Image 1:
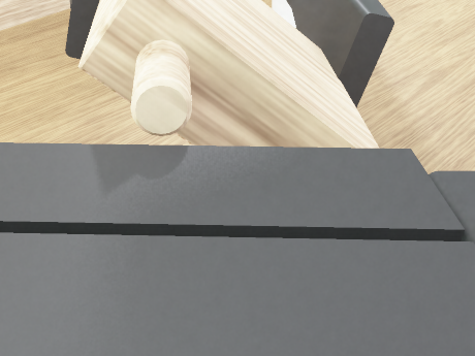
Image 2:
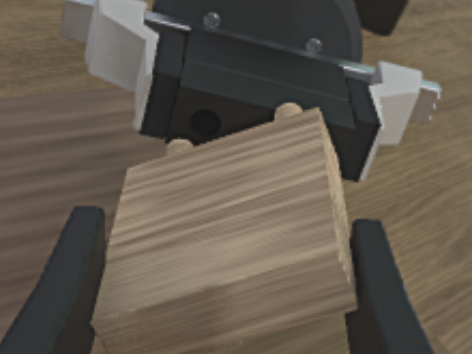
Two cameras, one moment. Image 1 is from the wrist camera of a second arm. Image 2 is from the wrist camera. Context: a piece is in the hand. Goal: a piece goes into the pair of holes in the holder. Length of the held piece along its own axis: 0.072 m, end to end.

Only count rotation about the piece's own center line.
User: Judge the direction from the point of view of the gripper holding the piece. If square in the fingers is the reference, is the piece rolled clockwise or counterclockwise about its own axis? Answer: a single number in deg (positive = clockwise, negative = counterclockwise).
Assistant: -24

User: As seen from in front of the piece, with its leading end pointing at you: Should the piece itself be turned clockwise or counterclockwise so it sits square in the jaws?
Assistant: counterclockwise

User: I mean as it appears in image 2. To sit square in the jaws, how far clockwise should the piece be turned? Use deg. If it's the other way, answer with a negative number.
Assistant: 24

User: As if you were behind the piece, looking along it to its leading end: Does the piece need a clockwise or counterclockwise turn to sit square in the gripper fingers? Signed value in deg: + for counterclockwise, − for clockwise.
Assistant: -24
